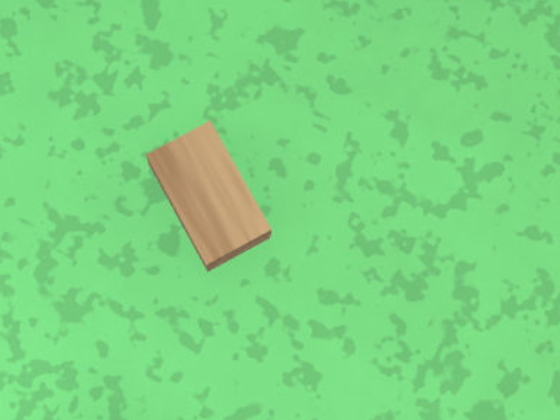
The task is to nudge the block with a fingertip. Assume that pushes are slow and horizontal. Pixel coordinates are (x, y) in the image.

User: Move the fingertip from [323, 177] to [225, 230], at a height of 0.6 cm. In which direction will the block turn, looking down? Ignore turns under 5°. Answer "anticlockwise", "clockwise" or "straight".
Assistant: clockwise

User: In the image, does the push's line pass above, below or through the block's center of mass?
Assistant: Below it

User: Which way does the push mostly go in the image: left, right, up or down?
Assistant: left
